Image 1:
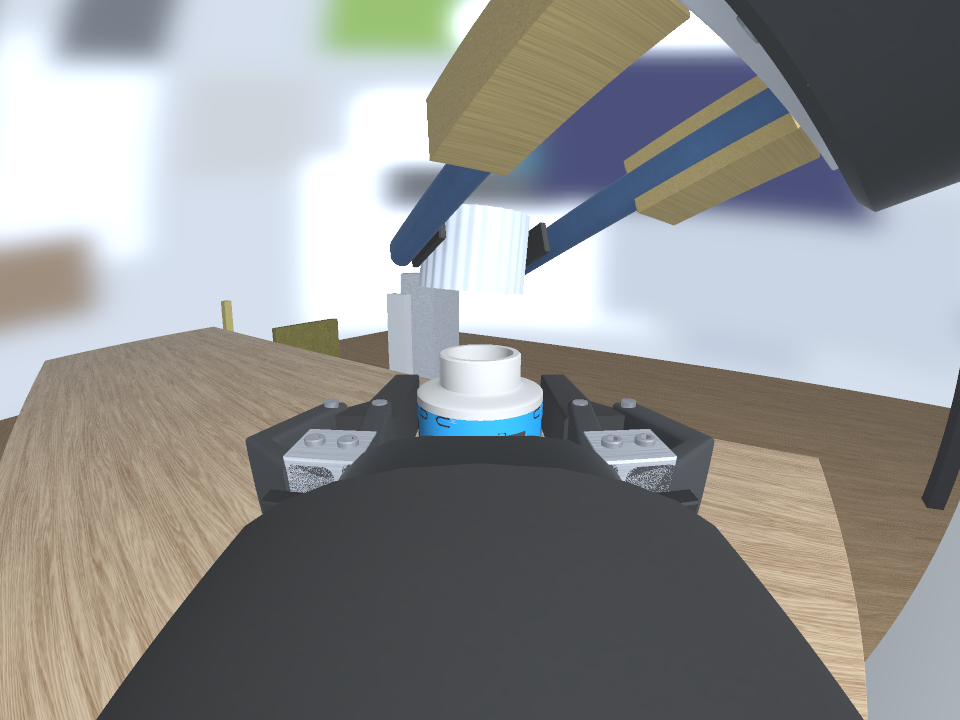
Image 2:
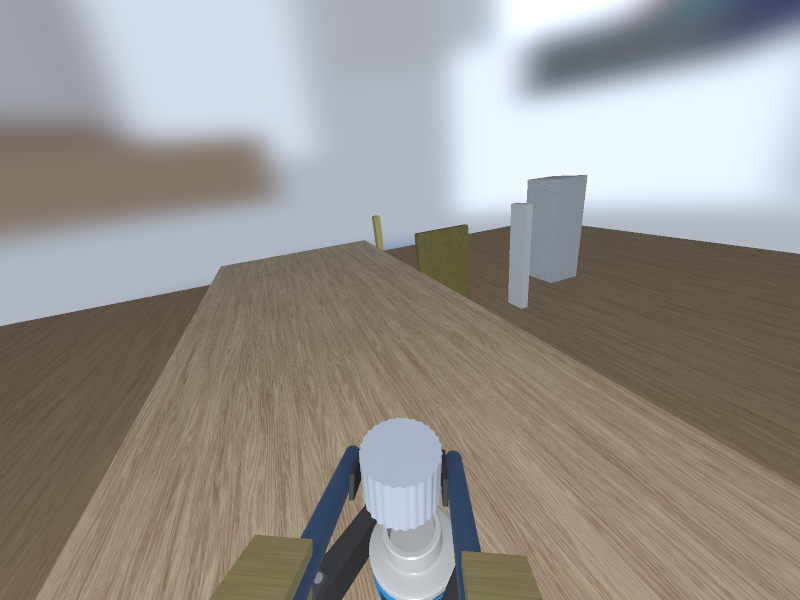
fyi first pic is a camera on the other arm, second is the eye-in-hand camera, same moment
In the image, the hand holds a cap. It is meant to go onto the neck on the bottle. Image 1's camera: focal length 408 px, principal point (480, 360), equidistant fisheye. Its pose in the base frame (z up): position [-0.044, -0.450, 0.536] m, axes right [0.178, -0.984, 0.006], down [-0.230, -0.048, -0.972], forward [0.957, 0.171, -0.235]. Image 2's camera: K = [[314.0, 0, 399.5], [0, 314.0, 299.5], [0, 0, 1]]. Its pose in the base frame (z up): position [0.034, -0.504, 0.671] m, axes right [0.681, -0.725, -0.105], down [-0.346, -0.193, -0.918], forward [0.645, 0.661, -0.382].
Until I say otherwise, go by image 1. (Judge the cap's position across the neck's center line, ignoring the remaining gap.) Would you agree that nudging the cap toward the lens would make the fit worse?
No
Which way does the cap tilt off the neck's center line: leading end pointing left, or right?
Left
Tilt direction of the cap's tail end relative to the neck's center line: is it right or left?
Right
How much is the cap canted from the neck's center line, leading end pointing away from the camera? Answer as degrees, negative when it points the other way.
-1
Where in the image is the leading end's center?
(471, 289)
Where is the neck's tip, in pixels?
(480, 352)
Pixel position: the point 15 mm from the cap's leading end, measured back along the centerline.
(474, 248)
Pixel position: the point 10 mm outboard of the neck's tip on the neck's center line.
(480, 325)
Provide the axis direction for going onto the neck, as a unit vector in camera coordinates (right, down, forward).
[0.00, 0.97, 0.24]
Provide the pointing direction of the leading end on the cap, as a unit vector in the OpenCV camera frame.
[-0.09, 0.97, 0.21]
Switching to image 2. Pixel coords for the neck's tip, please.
(411, 525)
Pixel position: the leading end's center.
(401, 489)
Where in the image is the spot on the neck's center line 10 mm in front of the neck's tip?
(409, 512)
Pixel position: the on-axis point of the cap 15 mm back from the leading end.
(401, 468)
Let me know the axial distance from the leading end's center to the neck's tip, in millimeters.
23.3
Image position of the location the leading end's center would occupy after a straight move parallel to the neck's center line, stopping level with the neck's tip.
(406, 520)
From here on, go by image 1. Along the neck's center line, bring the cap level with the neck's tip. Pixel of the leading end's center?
(471, 351)
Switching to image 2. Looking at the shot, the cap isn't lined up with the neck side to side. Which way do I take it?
Right
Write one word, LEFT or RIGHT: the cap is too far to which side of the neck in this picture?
LEFT
